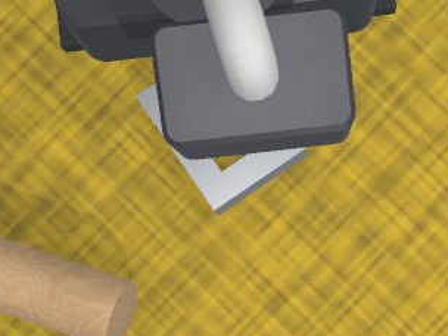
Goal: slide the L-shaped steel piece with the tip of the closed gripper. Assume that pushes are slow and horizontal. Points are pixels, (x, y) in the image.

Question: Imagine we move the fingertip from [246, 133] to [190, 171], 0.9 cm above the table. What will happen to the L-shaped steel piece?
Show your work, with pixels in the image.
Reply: In the image, it goes mostly left.
The center of mass is at [217, 154].
The push's line passes through the center of mass.
Pushing left, through the center of mass, slides it with almost no turn.
Answer: It slides along with almost no turn.
